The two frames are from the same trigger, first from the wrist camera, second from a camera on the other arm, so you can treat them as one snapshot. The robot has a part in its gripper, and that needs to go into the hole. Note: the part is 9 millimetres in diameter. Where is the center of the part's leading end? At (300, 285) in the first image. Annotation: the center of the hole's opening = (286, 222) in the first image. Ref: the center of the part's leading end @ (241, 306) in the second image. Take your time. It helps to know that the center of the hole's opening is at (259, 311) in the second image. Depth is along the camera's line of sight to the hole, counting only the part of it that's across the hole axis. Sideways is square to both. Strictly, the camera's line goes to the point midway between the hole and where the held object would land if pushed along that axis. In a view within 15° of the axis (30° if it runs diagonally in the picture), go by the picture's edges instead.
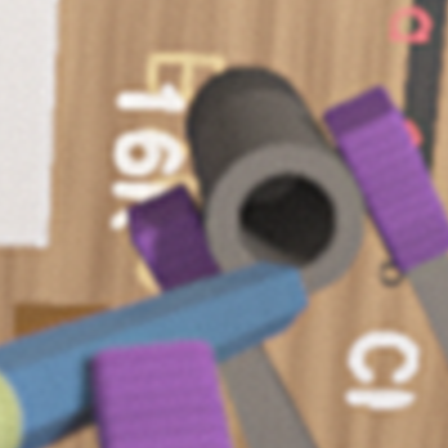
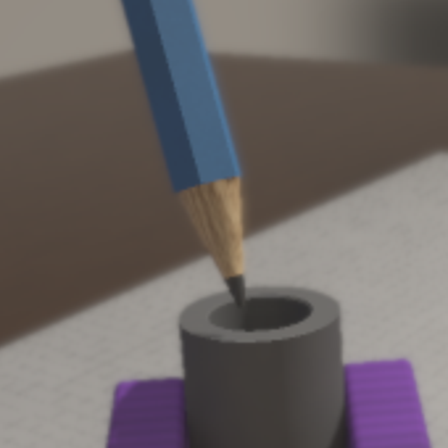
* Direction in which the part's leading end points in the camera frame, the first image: [0.26, -0.06, 0.96]
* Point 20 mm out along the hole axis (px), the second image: (249, 158)
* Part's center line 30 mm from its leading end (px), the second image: (174, 64)
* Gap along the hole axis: 4 mm
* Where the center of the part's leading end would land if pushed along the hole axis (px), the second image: (243, 333)
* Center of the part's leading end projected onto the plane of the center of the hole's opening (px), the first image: (297, 278)
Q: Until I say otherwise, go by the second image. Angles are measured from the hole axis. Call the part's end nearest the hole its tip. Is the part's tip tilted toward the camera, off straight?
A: Yes.
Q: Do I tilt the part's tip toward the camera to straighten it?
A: No.
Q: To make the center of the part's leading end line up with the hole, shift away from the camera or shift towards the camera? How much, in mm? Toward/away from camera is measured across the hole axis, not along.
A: Away, 7 mm
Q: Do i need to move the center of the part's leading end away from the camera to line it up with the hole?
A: Yes
